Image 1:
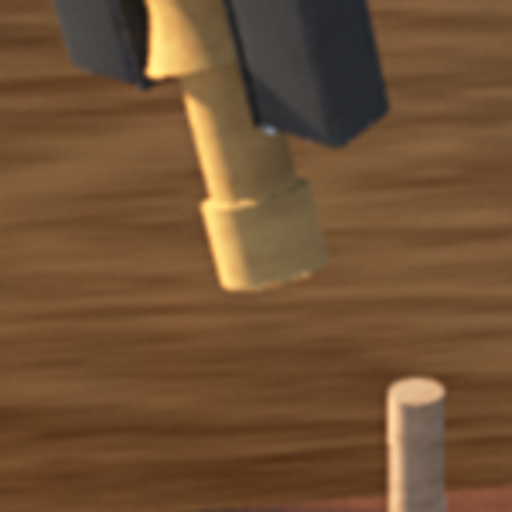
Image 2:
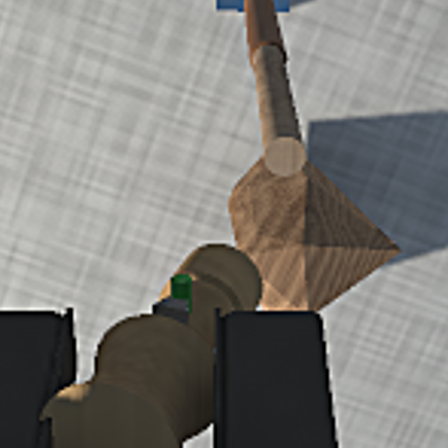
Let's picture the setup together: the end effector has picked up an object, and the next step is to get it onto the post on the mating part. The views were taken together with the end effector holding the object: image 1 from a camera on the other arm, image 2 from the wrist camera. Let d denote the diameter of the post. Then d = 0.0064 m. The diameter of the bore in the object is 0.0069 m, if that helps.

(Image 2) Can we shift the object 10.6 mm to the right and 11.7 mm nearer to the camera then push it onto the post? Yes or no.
No. Tilt the object's tail end 17 deg to the right and 2 deg further from the camera, pivoting on its leading end. Then make that move, and guide it straight on.
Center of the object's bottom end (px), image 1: (276, 274)
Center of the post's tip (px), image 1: (416, 391)
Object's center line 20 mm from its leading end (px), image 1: (233, 102)
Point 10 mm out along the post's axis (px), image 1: (415, 314)
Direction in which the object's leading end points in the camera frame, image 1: [0.20, 0.95, 0.24]
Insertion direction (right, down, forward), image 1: [-0.04, 0.91, 0.42]
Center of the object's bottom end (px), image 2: (222, 282)
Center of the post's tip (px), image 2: (285, 156)
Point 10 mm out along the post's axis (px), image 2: (289, 181)
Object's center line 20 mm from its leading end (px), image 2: (173, 355)
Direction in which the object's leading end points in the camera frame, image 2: [0.29, -0.23, 0.93]
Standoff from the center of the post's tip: 16.8 mm
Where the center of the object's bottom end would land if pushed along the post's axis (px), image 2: (222, 231)
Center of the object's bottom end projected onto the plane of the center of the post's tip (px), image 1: (282, 406)
